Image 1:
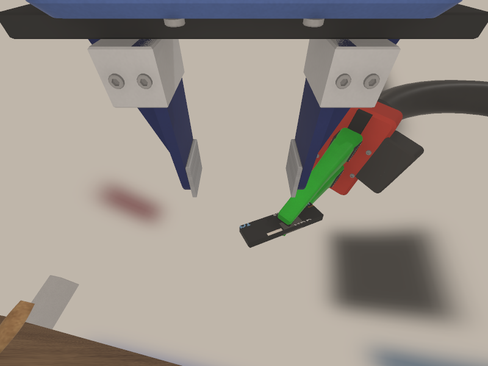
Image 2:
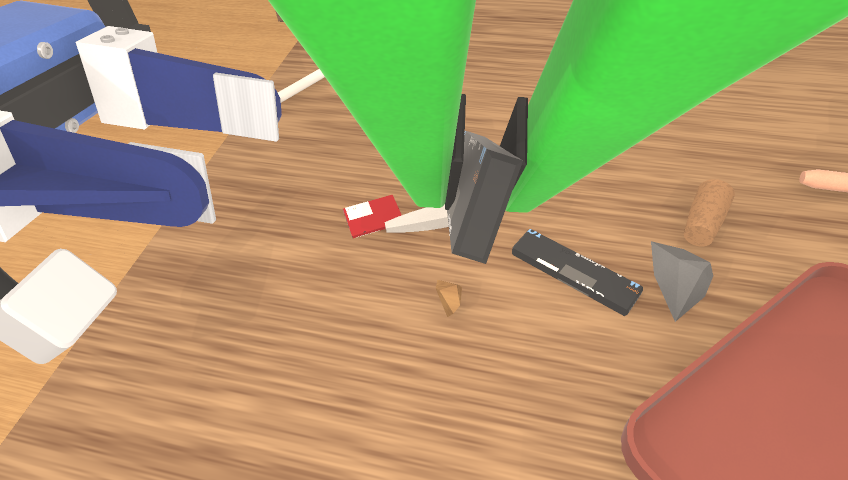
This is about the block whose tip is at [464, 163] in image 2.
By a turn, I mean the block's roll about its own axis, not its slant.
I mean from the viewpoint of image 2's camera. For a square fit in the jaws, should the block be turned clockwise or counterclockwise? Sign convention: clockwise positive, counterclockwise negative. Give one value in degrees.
-15
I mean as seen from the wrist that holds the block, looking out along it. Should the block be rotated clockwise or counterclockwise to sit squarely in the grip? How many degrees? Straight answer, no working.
15° counterclockwise
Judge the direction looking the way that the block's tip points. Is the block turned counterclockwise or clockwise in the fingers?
Clockwise
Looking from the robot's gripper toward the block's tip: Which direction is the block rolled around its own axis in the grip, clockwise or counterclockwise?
Clockwise
